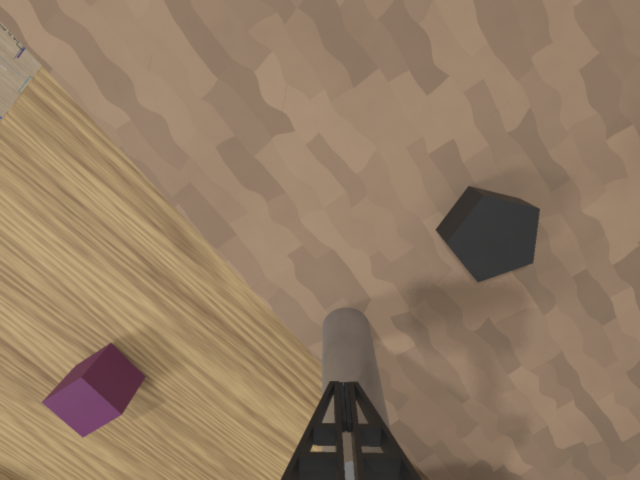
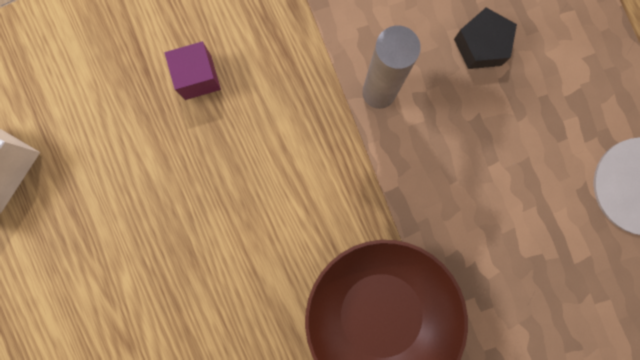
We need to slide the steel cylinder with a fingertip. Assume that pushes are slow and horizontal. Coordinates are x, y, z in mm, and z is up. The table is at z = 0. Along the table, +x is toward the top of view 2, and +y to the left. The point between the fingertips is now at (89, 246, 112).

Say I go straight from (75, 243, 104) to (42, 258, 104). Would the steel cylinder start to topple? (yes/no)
yes
